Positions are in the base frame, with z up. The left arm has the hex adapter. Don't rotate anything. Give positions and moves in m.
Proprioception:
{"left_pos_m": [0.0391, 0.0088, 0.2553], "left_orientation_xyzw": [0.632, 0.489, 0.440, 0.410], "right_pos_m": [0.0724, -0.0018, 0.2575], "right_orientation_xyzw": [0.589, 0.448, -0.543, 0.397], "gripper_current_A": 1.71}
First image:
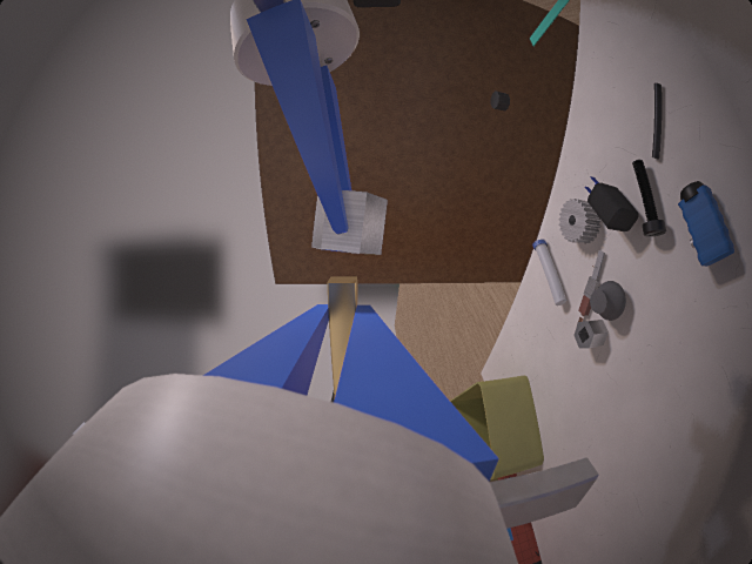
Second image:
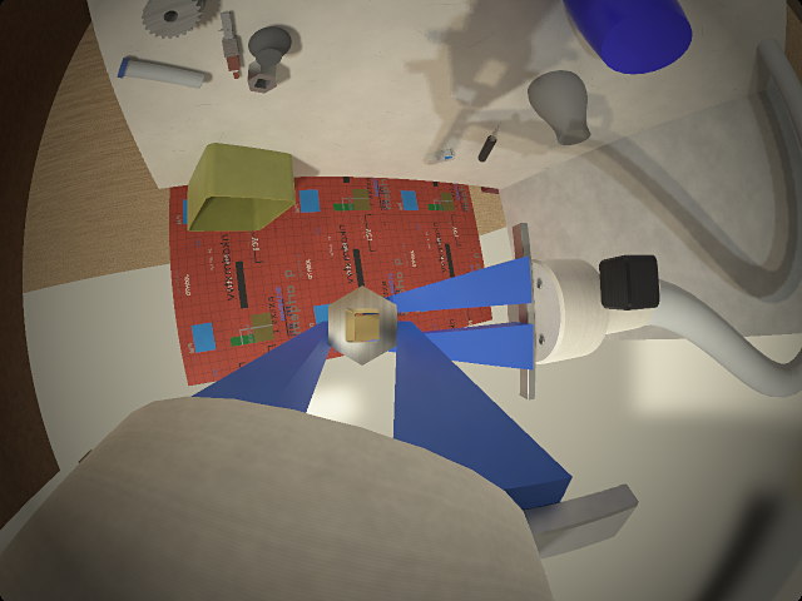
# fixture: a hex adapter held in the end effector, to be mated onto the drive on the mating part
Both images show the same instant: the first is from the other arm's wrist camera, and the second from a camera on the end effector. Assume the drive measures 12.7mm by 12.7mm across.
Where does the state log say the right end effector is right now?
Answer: [0.0724, -0.0018, 0.2575]
